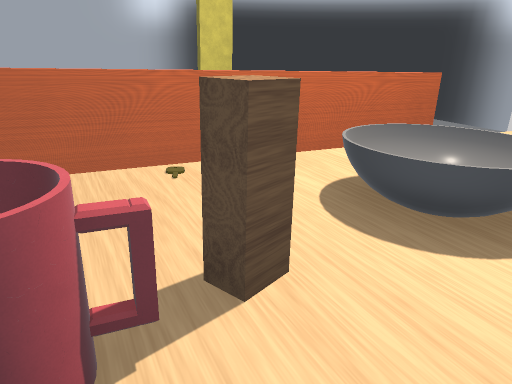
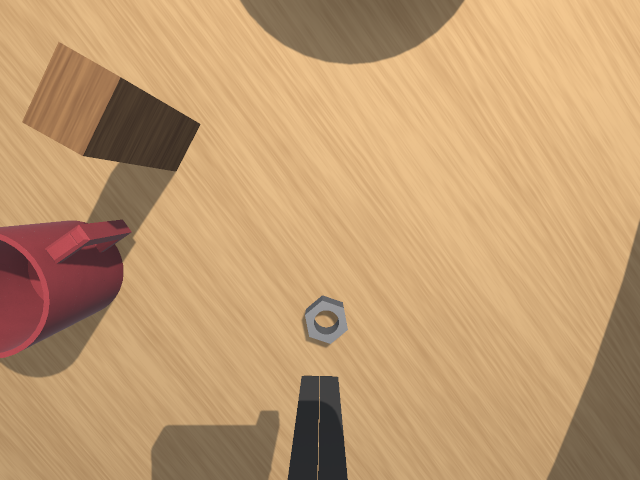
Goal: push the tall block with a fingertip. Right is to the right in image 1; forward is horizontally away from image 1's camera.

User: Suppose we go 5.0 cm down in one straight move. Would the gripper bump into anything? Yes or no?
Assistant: No
